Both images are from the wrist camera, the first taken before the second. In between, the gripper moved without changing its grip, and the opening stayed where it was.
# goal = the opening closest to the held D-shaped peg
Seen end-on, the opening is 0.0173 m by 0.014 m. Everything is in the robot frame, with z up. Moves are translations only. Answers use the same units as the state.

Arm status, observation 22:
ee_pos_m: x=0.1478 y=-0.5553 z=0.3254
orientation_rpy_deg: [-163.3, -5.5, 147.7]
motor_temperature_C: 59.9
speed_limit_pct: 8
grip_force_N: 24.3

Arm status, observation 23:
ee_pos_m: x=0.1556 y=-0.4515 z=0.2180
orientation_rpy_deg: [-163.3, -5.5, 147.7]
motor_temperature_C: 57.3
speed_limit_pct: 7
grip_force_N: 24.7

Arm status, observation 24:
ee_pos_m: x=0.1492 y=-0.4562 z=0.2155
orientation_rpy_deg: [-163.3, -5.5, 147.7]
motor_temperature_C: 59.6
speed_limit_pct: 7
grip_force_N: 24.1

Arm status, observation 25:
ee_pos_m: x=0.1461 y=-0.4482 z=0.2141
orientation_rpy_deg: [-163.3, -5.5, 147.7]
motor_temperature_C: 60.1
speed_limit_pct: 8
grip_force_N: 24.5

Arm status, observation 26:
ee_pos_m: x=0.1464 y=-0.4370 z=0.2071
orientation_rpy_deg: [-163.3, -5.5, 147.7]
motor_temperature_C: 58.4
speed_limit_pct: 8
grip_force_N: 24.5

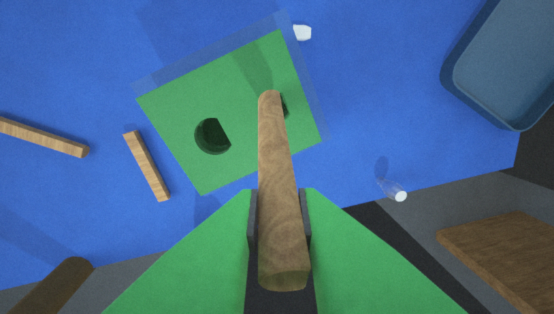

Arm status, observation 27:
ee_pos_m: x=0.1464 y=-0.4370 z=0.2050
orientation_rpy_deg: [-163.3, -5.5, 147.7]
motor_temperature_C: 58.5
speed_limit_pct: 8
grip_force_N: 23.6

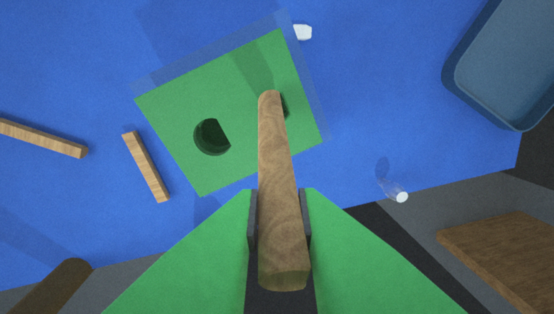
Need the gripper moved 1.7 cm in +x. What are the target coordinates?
x=0.1634 y=-0.4370 z=0.2050
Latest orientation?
[-163.3, -5.5, 147.7]
